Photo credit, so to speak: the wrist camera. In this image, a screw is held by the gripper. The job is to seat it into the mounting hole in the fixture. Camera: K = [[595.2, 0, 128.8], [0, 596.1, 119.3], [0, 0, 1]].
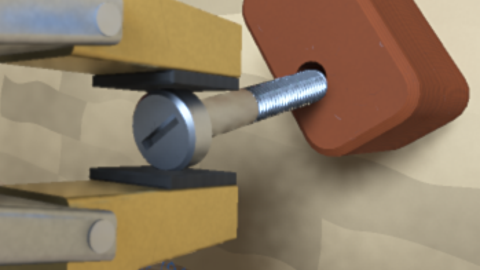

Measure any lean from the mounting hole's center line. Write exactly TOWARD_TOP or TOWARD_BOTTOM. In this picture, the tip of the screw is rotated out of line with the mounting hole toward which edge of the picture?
TOWARD_TOP
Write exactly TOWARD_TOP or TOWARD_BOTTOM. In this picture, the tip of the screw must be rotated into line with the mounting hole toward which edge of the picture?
TOWARD_BOTTOM
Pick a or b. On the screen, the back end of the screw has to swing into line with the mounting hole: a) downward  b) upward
b
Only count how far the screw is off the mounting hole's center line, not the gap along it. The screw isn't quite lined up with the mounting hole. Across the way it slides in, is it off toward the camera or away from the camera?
toward
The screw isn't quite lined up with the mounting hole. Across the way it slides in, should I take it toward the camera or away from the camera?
away
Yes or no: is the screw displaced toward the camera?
Yes
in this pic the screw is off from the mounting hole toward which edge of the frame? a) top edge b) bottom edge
b
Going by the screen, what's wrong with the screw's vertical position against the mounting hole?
It's low
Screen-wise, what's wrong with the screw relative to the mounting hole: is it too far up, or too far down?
It's too far down on the screen.
